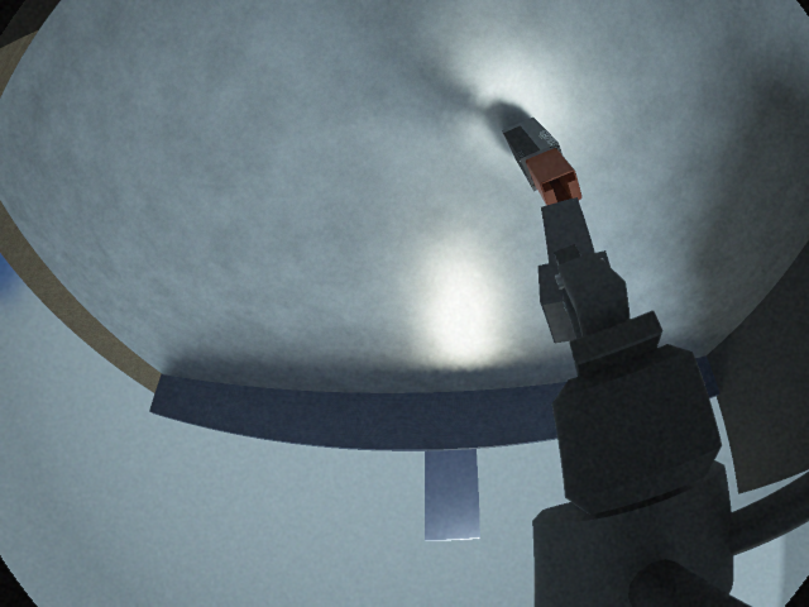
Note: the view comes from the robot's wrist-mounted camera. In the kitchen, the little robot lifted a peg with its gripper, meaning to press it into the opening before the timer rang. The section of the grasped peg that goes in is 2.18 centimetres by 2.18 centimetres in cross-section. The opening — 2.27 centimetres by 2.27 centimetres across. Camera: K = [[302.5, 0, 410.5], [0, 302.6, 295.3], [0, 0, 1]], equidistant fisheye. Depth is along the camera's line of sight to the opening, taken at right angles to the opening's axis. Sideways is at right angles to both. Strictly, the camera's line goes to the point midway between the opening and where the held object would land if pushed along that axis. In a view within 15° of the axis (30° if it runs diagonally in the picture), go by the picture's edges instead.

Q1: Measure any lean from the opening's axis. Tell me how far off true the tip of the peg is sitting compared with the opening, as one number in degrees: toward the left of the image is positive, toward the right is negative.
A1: -9.1°

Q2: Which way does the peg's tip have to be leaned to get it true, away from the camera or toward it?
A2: Toward

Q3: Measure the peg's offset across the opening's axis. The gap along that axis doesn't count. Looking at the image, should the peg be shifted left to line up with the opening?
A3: No

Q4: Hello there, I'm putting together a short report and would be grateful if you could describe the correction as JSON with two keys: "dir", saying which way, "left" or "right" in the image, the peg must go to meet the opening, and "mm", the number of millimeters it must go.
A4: {"dir": "right", "mm": 8}

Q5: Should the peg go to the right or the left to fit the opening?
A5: It should go to the right.
